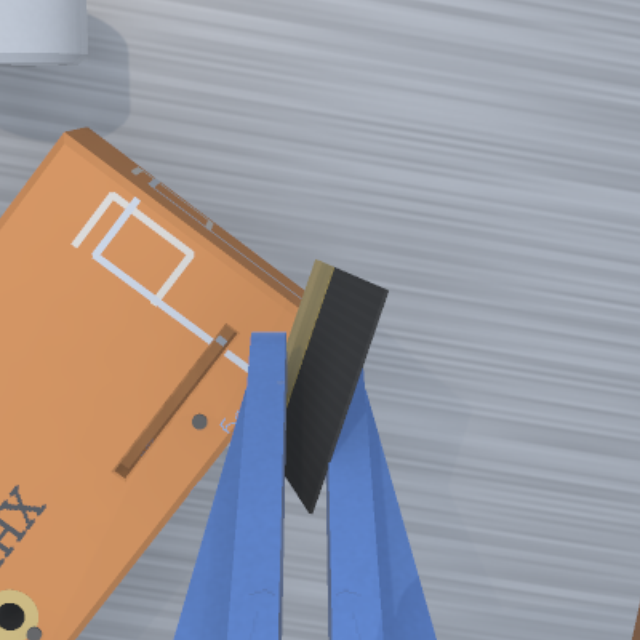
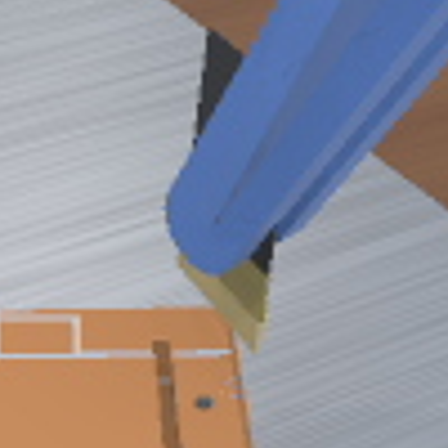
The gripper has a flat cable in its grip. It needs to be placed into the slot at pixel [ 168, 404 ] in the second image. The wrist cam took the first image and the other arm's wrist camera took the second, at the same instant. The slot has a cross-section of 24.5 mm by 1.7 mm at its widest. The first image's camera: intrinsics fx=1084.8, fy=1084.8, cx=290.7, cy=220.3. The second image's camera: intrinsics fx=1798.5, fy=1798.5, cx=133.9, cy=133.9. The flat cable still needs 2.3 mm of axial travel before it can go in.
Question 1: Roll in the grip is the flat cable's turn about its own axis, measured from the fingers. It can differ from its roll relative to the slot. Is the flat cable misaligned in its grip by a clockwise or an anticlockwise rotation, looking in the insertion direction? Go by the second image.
Clockwise
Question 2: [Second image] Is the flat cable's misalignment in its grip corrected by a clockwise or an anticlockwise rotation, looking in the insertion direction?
Anticlockwise
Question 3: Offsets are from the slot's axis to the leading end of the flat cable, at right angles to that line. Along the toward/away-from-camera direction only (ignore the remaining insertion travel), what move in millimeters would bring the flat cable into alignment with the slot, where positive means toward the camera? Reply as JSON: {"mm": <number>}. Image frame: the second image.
{"mm": 15.9}
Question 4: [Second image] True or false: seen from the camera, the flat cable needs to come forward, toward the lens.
True
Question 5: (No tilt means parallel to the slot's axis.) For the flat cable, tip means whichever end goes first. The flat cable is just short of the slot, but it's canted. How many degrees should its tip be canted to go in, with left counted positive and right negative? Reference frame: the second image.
-5°
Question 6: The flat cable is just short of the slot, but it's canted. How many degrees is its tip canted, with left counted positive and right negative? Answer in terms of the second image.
+5°
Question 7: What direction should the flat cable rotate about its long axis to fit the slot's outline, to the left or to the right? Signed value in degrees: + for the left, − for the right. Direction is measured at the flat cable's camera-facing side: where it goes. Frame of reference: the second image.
18
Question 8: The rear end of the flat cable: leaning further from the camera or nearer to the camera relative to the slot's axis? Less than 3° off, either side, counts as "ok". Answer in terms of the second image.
Further
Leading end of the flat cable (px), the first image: [288, 346]
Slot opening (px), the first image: [175, 403]
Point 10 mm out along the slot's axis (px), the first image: [168, 427]
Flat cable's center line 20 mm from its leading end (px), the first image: [322, 378]
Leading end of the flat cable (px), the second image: [215, 307]
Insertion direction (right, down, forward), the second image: [-0.01, 0.86, 0.51]
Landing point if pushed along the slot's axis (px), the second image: [215, 322]
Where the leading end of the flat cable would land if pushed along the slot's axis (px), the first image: [287, 342]
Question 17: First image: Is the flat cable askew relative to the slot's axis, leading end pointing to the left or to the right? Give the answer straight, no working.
Left
